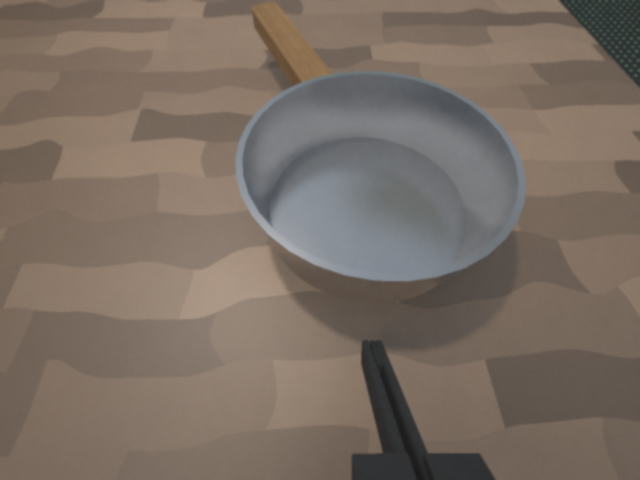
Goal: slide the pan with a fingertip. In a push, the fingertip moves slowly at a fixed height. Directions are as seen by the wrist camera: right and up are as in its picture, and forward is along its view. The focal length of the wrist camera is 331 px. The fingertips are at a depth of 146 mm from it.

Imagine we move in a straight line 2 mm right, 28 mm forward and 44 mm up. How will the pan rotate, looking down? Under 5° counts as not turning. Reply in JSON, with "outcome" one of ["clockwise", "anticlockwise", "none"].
{"outcome": "none"}
